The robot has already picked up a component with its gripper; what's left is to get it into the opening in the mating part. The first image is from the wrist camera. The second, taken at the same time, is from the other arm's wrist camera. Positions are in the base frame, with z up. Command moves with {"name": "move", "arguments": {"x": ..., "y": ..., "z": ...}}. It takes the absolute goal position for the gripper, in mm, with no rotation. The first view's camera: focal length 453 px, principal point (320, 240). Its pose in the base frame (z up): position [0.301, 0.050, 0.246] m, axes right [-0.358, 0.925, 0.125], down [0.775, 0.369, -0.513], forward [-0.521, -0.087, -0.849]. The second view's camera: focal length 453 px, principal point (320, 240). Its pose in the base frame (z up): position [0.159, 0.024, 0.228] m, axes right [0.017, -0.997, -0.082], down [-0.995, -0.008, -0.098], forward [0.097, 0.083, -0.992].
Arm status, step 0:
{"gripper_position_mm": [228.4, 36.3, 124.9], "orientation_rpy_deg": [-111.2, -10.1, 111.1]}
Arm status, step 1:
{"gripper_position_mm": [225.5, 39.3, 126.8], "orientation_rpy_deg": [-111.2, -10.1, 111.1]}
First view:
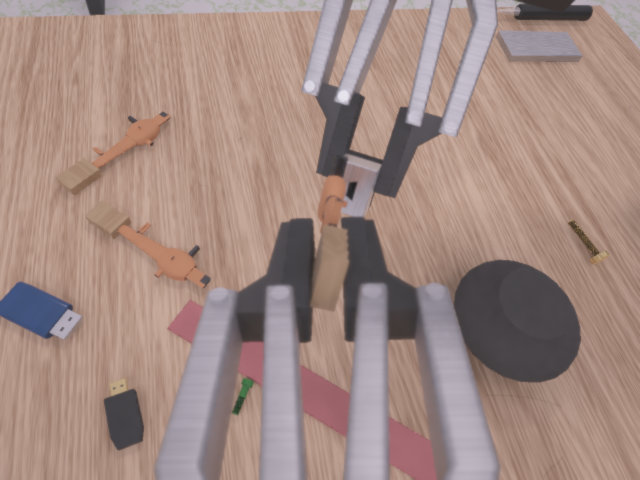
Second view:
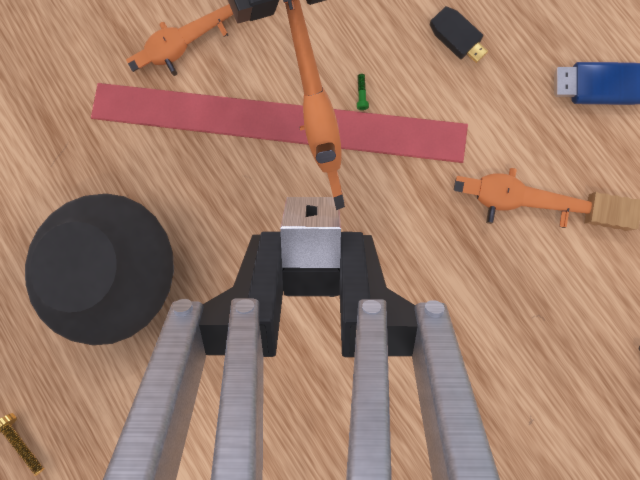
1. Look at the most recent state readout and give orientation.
[-111.2, -10.1, 111.1]
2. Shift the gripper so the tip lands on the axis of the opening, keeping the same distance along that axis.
{"name": "move", "arguments": {"x": 226.6, "y": 47.8, "z": 125.6}}
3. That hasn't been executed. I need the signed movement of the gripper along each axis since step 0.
[-2.9, 3.0, 1.9]
